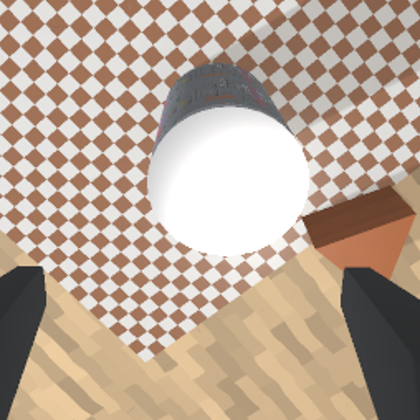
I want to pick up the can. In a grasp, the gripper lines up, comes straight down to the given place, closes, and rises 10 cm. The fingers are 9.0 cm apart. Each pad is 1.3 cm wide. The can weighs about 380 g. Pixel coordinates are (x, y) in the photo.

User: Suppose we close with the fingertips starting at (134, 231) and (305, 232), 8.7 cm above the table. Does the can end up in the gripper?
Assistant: No
